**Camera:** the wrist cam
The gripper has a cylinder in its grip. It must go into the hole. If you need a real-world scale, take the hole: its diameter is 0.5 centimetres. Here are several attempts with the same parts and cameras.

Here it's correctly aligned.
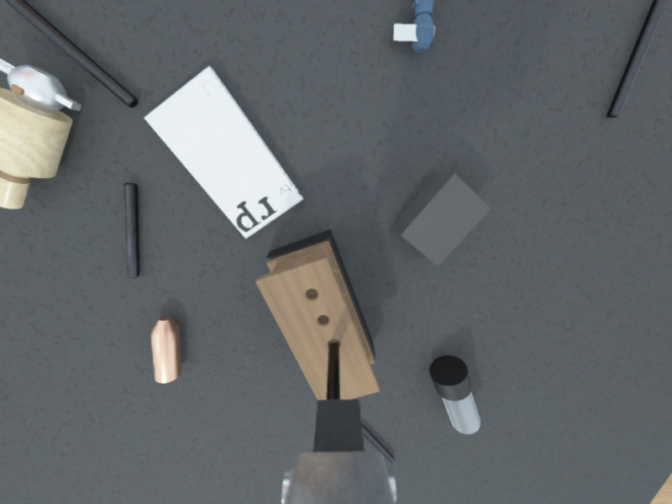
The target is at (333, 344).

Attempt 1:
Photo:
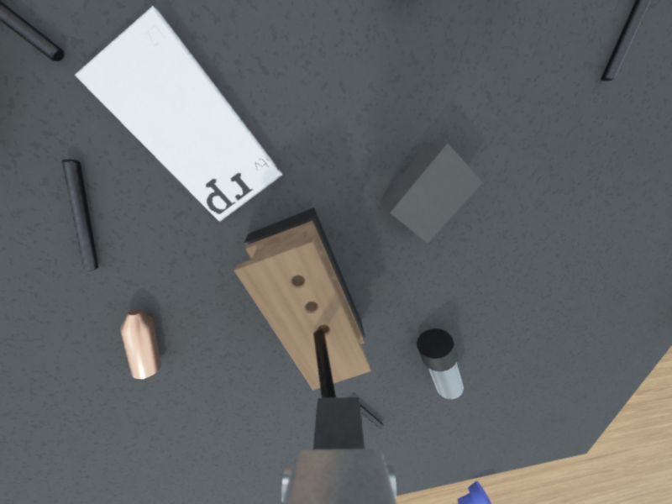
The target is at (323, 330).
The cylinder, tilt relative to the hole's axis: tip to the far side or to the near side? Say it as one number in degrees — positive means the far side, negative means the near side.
-6.8
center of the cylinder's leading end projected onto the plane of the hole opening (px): (318, 330)
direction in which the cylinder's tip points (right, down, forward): [-0.20, -0.55, 0.81]

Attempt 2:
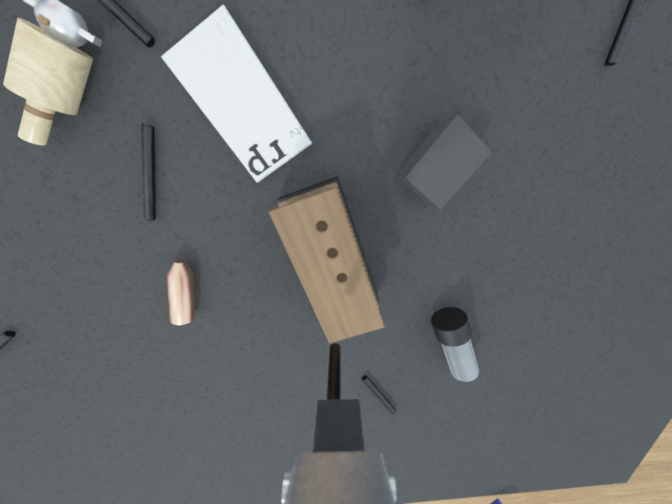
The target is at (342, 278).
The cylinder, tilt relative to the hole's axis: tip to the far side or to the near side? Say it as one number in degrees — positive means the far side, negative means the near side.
1.7
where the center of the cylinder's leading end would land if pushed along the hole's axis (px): (335, 321)
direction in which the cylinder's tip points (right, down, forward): [0.00, -0.35, 0.94]

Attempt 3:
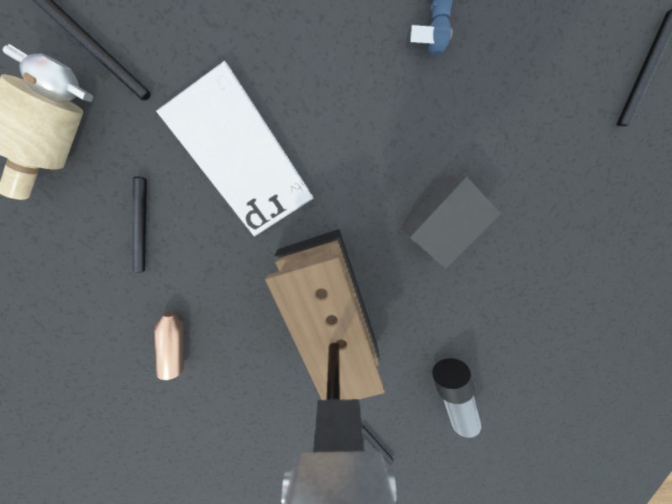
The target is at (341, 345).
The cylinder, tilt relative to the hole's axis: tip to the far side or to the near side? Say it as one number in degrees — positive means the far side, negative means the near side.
0.0
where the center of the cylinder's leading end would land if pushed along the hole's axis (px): (333, 345)
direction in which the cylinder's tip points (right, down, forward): [-0.02, -0.35, 0.94]
